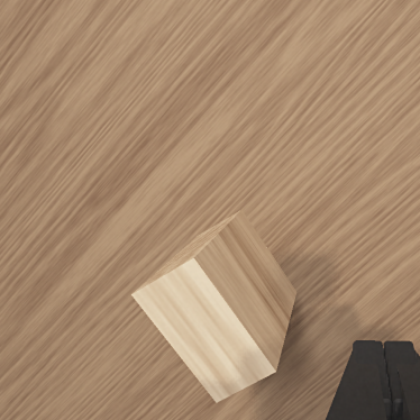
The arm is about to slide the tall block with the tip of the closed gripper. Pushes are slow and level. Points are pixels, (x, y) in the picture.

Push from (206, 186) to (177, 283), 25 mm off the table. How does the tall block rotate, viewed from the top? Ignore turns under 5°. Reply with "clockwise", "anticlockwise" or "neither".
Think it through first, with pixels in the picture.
In the picture, it goes mostly down.
The center of mass is at (230, 293). Projected to the push's height, it's at (237, 281).
The push's line passes left of the center of mass.
Pushing down, left of the center of mass, turns it counterclockwise.
Answer: anticlockwise
